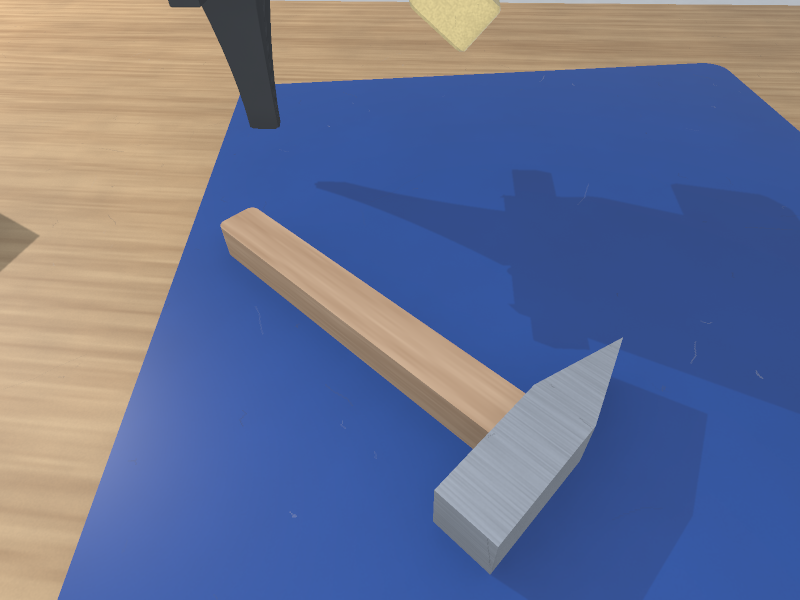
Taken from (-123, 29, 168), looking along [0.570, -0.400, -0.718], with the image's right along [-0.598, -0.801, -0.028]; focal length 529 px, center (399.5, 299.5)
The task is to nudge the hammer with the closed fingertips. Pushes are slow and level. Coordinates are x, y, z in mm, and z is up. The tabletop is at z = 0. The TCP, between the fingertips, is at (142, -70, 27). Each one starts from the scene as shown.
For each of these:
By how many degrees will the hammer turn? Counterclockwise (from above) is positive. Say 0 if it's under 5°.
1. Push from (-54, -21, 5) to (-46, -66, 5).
-42
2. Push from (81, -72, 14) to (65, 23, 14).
25
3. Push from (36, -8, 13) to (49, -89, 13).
-32
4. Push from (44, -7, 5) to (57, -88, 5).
-31
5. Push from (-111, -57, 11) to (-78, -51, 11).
0
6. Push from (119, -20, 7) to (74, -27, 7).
0
